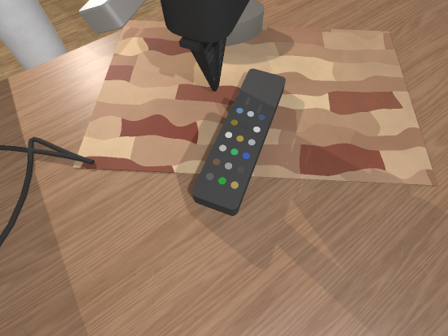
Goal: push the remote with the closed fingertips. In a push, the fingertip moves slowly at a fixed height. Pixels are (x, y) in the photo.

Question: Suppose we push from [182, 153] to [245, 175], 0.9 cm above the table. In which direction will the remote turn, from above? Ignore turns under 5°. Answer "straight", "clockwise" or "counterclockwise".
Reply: counterclockwise
